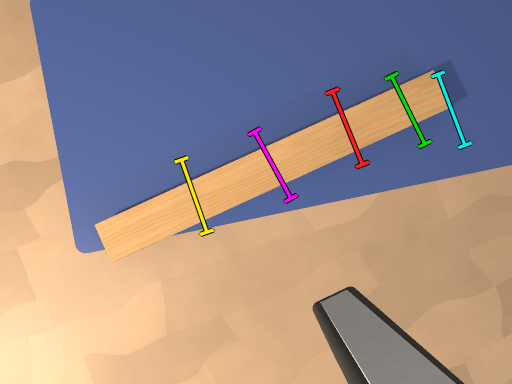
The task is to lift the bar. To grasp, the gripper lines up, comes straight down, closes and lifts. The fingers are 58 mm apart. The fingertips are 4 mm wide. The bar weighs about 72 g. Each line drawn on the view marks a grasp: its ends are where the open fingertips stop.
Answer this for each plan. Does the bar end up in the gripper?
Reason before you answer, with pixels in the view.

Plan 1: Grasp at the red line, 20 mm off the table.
Open fingertips: (332, 91) and (362, 164)
Way in: clear.
Between the pads: nothing. They close 6 mm short of it.
Answer: No
